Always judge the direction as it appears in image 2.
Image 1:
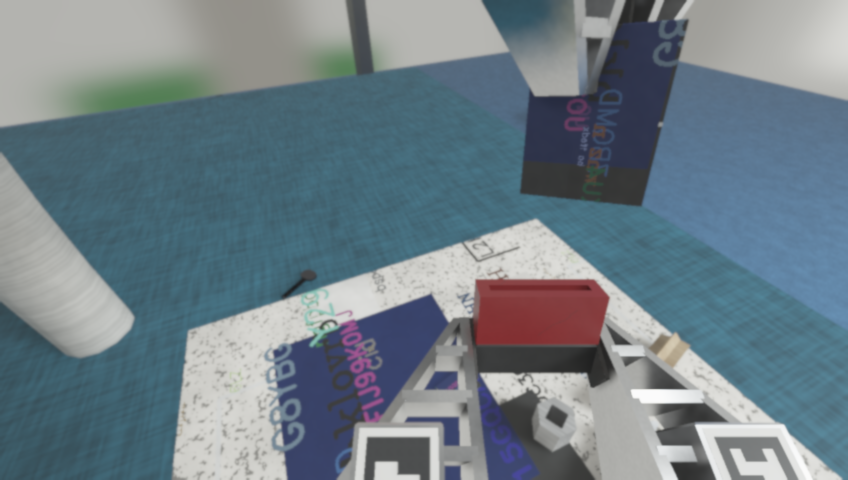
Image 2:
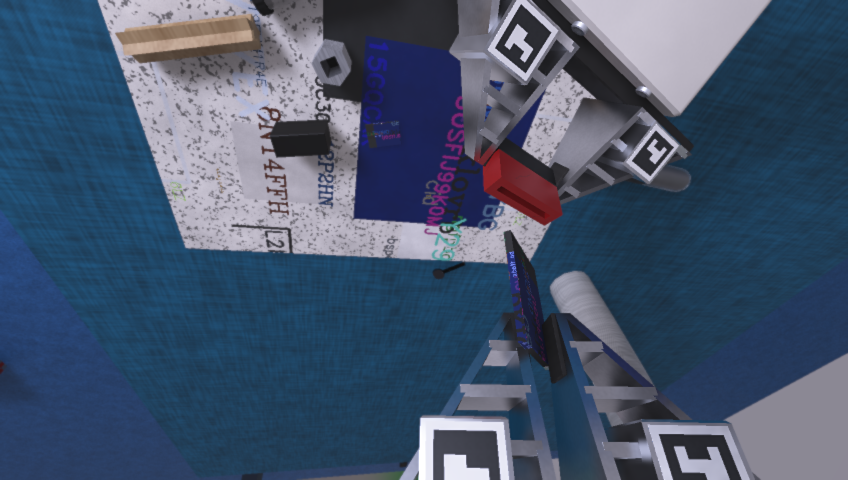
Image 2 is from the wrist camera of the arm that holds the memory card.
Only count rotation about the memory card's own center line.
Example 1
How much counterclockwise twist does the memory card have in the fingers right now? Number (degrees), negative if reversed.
29.4

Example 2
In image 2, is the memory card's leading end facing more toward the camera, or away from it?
away

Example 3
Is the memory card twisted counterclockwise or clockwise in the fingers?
counterclockwise
